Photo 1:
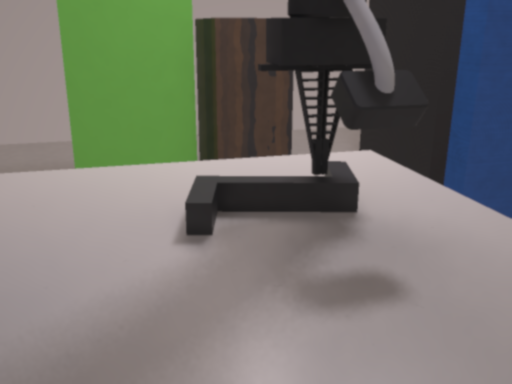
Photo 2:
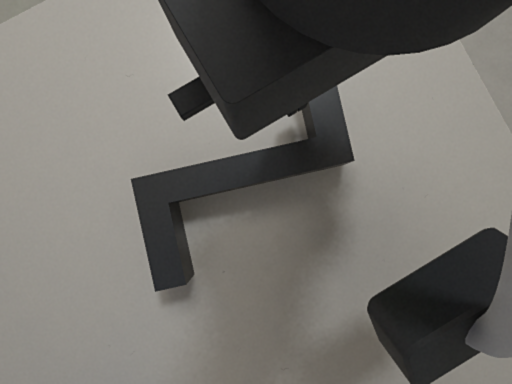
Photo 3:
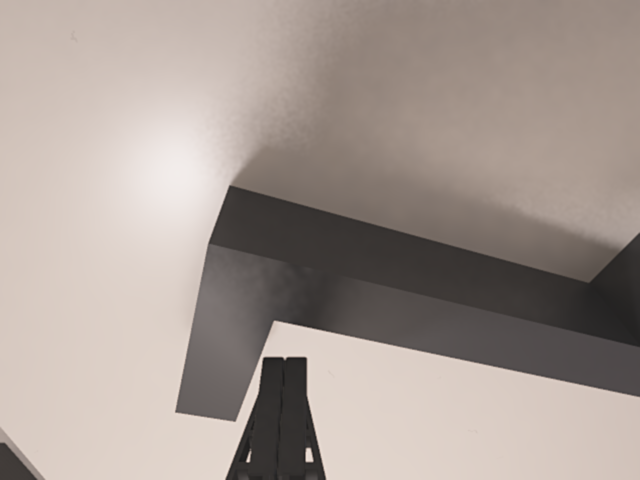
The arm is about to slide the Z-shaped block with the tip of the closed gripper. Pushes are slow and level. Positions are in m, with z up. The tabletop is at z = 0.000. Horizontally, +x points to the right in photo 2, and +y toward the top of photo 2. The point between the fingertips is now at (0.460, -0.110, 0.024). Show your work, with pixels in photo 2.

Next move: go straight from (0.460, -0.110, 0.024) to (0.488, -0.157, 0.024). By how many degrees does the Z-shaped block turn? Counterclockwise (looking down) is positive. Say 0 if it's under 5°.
Center of mass: (243, 171)
Path: (294, 107) to (333, 173)
Looking along the push, its line passes 0.053 m left of the center of mass.
Pushing on the left turns it clockwise.
Answer: -19
